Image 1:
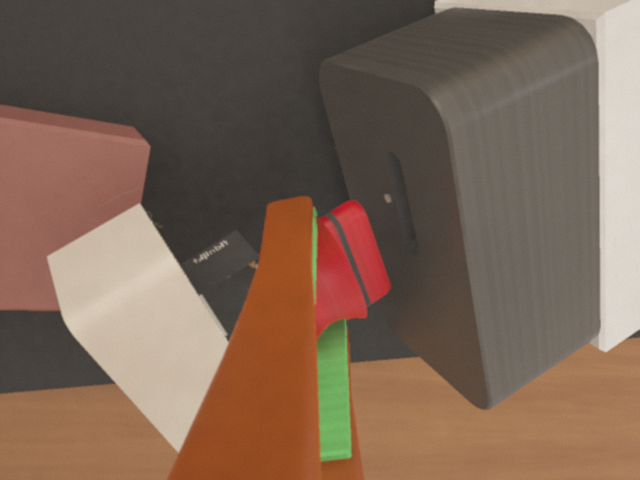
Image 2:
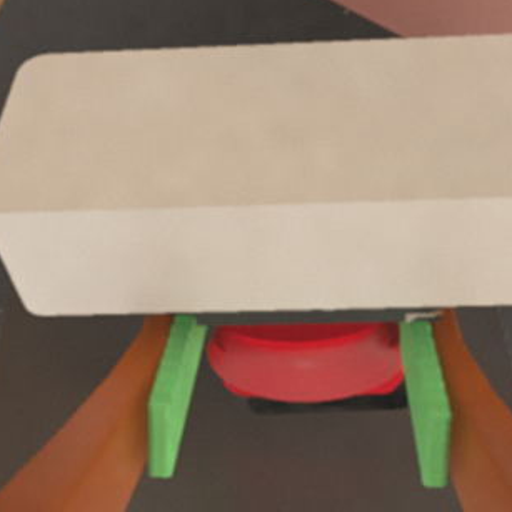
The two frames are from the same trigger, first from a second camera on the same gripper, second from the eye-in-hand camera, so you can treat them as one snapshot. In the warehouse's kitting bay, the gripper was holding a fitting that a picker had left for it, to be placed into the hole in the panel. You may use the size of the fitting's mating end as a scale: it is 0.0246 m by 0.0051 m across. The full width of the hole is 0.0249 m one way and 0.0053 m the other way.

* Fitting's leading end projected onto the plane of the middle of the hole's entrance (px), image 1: (415, 223)
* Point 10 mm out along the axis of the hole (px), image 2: (333, 359)
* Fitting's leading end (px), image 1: (372, 246)
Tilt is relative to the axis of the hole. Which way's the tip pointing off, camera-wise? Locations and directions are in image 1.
Toward the camera.
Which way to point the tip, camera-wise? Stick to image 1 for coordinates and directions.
Away from the camera.
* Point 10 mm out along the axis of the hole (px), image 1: (362, 227)
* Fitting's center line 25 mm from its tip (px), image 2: (298, 269)
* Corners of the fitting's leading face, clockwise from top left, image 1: (350, 197), (364, 207), (392, 291), (379, 280)
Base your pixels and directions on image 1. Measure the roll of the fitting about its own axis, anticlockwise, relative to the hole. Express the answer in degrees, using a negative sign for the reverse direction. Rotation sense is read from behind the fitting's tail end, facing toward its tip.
-4.8
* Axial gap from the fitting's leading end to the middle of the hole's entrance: 10.5 mm
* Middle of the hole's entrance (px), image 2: (330, 395)
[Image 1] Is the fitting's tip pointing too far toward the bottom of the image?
No
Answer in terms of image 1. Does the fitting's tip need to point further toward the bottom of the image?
Yes
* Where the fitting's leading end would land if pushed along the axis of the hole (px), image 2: (310, 417)
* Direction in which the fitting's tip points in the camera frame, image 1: [0.82, -0.53, 0.22]
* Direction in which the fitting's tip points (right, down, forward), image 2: [0.08, 0.71, 0.70]
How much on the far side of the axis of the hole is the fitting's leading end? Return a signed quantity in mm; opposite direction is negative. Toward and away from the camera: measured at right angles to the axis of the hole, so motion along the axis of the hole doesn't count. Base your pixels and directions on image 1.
-1.0
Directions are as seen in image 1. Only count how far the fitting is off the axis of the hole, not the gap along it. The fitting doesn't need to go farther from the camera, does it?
Yes, it does.
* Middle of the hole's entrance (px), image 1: (403, 206)
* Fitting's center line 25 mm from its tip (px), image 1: (267, 316)
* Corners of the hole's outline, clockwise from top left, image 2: (247, 382), (409, 376), (414, 409), (247, 415)
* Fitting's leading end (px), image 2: (313, 378)
